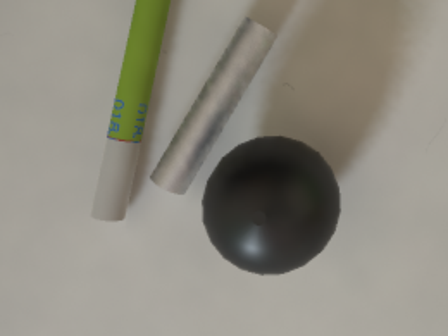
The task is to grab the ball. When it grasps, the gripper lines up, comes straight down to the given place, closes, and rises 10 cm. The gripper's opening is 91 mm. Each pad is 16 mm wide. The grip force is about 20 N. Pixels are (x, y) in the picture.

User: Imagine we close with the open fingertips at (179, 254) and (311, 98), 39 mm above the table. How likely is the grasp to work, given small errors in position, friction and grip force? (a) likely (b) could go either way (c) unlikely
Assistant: b
